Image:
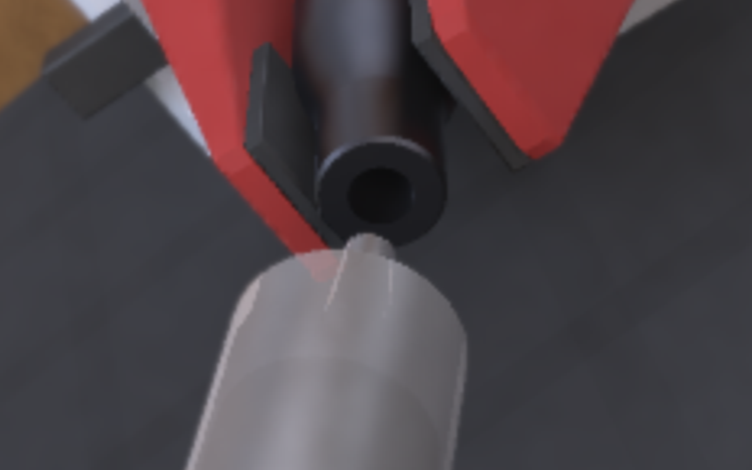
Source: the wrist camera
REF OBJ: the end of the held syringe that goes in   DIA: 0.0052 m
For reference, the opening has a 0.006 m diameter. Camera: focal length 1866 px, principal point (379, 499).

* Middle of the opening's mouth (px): (380, 196)
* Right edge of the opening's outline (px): (414, 196)
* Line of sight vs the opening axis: 33 degrees
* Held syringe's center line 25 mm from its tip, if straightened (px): (370, 456)
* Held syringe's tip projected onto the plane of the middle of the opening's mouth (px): (369, 149)
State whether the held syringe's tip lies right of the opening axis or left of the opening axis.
Left
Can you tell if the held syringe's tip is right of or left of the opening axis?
Left
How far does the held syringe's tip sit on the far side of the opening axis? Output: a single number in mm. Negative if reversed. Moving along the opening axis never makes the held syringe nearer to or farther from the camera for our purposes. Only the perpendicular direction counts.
-4.8
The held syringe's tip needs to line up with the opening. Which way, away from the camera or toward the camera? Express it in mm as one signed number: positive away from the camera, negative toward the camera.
4.8
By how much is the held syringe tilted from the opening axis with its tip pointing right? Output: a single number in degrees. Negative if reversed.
7
